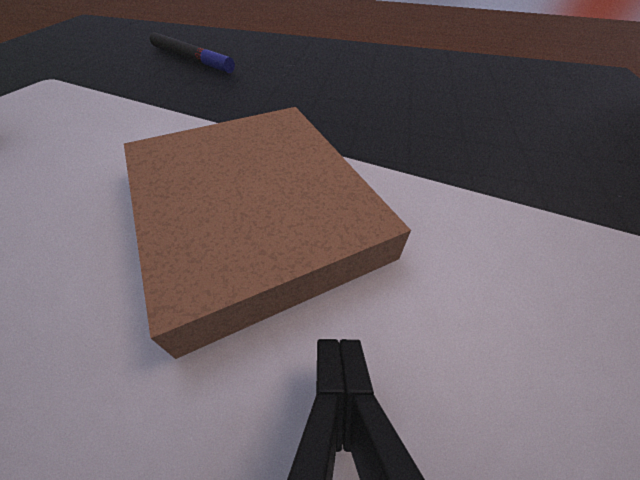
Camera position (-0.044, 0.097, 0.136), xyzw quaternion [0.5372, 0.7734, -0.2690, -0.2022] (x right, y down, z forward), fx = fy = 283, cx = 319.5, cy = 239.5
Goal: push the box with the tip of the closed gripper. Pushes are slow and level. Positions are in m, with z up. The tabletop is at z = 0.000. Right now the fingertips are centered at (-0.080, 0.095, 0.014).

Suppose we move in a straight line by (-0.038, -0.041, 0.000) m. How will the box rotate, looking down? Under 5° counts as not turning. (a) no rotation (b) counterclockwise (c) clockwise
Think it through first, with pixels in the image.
The push goes from (337, 364) to (285, 263).
In the image, it goes mostly up.
The center of mass is at (252, 197).
The push's line passes through the center of mass.
Pushing up, through the center of mass, slides it with almost no turn.
Answer: a

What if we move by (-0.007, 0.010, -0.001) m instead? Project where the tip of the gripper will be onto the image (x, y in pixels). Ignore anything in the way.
(365, 357)
